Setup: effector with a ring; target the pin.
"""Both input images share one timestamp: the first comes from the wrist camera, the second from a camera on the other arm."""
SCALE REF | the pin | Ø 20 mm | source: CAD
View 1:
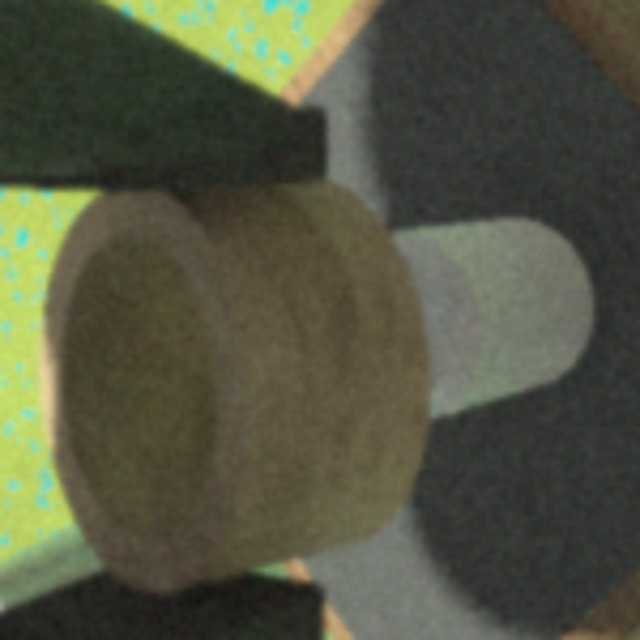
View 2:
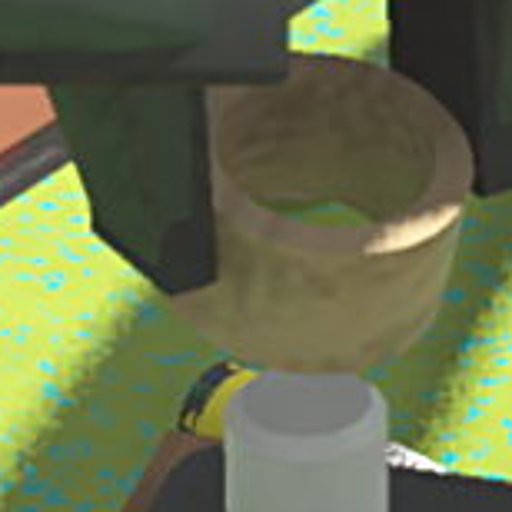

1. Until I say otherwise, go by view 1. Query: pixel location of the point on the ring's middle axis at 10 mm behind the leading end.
(223, 370)
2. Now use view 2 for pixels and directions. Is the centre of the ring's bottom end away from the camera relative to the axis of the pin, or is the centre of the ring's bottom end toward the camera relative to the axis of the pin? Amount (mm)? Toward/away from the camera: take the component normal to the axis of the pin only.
2.2 mm away
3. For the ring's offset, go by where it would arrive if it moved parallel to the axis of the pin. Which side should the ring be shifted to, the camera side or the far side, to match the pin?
The camera side, 2.2 mm.
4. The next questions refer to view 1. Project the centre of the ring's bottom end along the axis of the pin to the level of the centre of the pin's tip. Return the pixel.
(406, 337)
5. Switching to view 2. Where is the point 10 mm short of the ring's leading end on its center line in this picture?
(312, 206)
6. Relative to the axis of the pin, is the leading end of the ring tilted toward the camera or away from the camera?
Away
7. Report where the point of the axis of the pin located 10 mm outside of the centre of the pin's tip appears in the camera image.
(305, 328)
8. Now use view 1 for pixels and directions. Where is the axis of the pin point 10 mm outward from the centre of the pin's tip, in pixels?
(334, 340)
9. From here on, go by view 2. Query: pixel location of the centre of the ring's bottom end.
(300, 267)
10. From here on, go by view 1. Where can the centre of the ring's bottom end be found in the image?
(311, 358)
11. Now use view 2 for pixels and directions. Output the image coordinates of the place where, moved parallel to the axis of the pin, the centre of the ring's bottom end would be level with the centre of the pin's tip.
(301, 388)
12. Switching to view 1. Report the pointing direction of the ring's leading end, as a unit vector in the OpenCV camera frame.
[0.76, 0.03, 0.64]
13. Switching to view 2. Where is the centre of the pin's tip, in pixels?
(306, 398)
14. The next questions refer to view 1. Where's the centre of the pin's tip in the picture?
(389, 328)
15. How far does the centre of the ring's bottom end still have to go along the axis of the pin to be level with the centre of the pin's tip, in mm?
17.0 mm
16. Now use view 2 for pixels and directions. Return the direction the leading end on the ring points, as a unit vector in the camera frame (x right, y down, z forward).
[-0.16, 0.80, 0.58]
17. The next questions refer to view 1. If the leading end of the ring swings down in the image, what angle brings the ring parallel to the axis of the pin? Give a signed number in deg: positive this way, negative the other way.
-3
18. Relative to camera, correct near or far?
Far
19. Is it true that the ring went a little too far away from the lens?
No
